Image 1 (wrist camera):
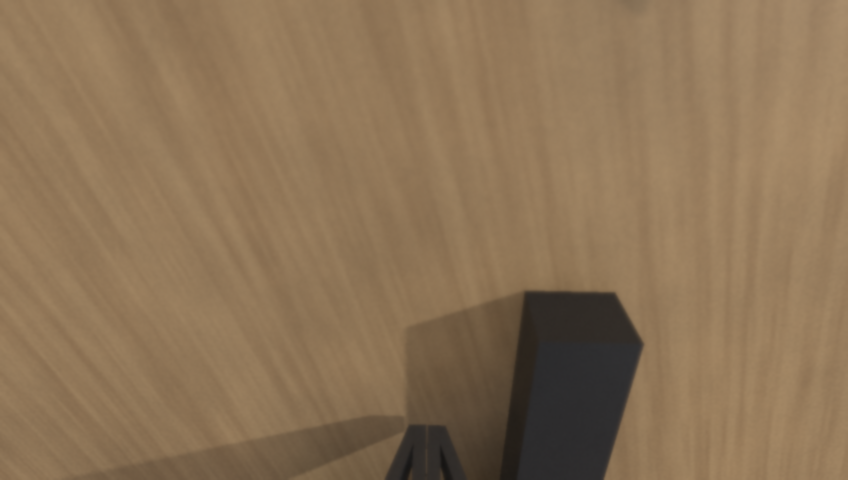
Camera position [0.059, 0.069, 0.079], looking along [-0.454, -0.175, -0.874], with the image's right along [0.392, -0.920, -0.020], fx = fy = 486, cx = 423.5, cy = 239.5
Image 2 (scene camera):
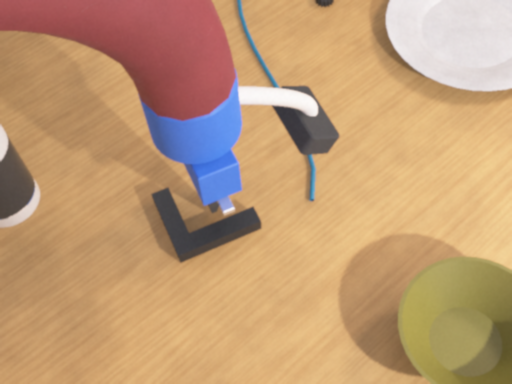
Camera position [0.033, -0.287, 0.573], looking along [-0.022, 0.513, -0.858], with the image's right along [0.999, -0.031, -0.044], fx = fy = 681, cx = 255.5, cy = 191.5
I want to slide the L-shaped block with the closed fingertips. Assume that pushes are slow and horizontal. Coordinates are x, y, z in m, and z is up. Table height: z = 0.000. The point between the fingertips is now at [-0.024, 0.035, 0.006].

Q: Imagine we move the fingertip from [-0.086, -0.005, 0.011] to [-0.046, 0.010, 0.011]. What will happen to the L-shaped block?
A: It slides along with almost no turn.
